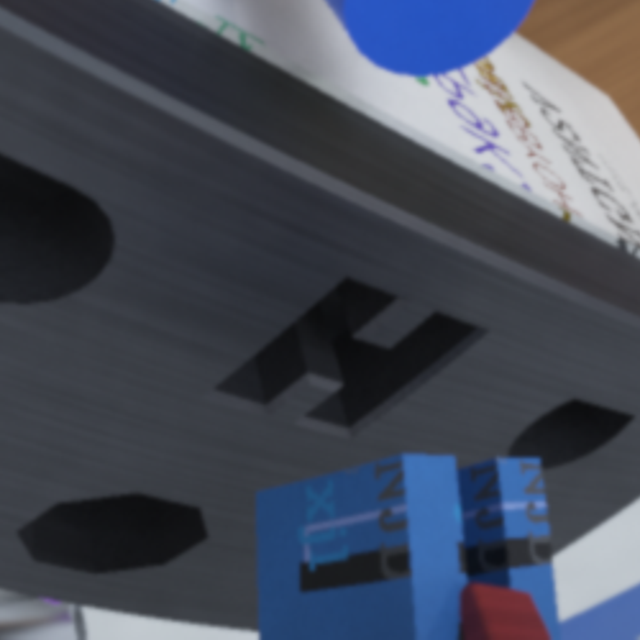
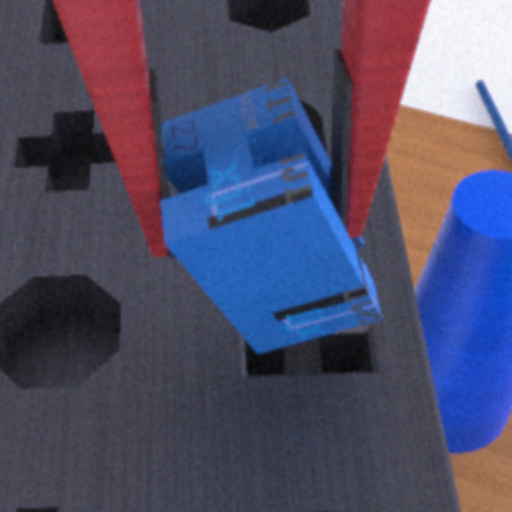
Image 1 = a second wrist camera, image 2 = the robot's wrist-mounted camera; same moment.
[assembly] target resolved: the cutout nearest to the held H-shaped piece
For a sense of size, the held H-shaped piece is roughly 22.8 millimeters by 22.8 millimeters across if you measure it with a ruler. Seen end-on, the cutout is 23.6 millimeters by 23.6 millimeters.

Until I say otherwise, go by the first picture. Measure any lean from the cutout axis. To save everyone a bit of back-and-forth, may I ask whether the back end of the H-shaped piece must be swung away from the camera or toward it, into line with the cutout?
Toward
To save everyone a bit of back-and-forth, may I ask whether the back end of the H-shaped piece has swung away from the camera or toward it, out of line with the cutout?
Away
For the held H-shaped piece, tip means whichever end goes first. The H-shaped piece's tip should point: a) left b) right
a
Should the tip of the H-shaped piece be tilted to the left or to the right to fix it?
The tip should be tilted to the left.
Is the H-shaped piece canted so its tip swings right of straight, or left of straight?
Right
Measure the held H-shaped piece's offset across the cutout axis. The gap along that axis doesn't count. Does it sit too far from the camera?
Yes.
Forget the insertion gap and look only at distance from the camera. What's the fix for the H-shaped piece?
Move it toward the camera.
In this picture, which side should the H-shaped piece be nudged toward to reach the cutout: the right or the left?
It should be nudged toward the left.
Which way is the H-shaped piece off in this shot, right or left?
It's off to the right.
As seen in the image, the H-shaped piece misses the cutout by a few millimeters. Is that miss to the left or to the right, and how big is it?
To the right, 2 mm
